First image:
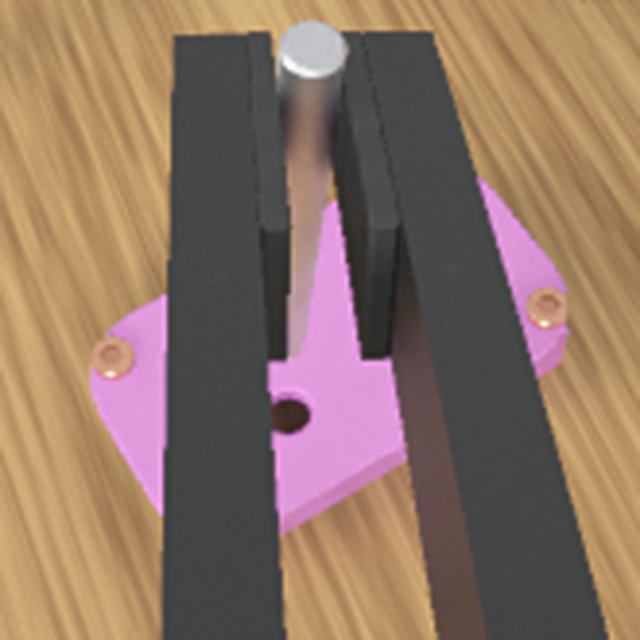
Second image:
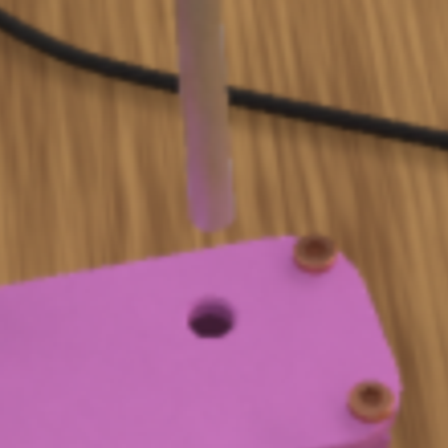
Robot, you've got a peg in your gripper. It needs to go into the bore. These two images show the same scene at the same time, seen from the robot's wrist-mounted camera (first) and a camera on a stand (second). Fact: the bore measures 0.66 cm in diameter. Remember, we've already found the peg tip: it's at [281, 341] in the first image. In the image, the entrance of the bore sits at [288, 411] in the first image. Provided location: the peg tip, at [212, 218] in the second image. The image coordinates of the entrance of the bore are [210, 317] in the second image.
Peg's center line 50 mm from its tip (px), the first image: [303, 137]
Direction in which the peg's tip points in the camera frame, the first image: [0.00, 0.55, 0.83]
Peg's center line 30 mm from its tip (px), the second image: [200, 45]
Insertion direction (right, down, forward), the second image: [0.00, 0.63, 0.77]
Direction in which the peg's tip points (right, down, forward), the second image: [0.08, 0.68, 0.73]
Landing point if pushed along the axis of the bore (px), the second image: [208, 321]
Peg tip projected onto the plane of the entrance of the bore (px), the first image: [288, 405]

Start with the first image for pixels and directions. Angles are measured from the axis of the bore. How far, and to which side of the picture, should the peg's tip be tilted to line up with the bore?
5° to the right

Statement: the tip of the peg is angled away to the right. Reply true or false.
false

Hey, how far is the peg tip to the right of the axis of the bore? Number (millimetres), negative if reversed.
0.2

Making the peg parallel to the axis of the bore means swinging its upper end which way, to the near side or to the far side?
Far side

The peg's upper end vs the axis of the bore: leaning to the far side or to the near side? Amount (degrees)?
Near side, 3°
